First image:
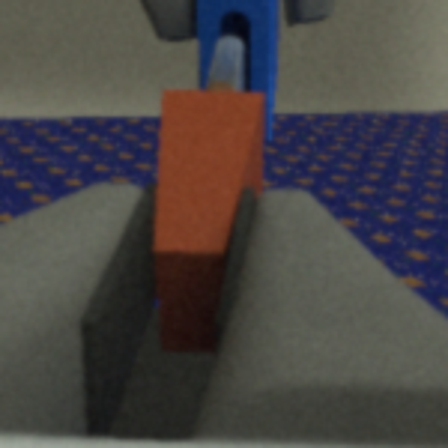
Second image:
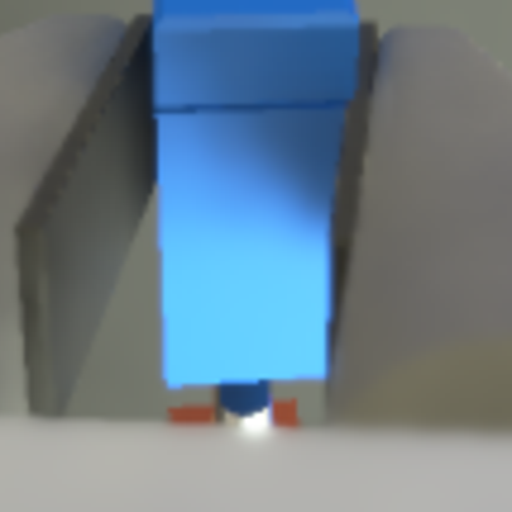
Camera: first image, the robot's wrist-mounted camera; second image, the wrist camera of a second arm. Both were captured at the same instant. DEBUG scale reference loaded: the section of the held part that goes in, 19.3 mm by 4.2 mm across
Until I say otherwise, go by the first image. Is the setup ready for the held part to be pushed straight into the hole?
Yes. It's lined up and straight, so guide it straight in.
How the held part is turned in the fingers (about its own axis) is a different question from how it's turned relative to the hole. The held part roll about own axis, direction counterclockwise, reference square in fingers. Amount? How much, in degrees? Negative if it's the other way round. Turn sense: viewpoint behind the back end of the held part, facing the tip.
0
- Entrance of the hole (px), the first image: (235, 68)
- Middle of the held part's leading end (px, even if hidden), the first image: (230, 92)
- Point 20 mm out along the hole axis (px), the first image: (224, 127)
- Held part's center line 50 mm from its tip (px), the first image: (192, 296)
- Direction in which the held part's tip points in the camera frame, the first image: [0.03, -0.53, 0.84]
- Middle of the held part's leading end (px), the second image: (241, 329)
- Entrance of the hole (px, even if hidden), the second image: (241, 250)
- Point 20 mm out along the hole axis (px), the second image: (239, 411)
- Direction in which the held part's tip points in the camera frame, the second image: [0.07, -0.80, -0.59]
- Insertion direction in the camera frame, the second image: [0.07, -0.80, -0.59]
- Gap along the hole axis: 9.0 mm
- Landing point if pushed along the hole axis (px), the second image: (241, 252)
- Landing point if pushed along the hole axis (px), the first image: (235, 67)
